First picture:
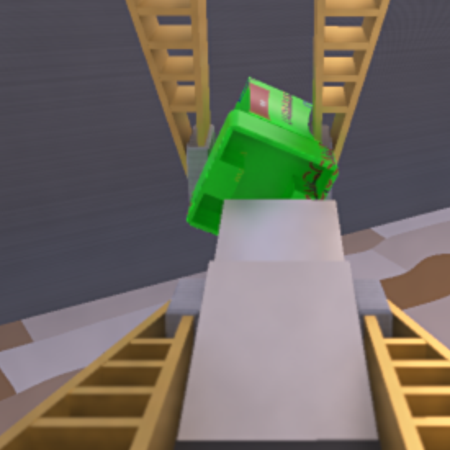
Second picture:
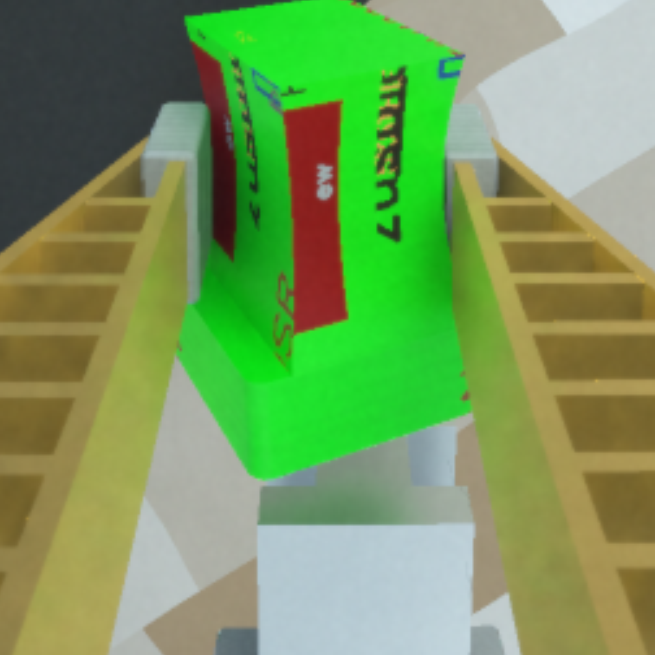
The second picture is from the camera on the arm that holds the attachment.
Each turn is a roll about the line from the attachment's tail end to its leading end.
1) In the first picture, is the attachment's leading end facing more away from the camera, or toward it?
Toward
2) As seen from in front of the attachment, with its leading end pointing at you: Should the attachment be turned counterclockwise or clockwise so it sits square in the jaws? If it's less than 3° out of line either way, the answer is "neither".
Counterclockwise
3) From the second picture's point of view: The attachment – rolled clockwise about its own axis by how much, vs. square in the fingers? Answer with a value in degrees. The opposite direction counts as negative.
-25
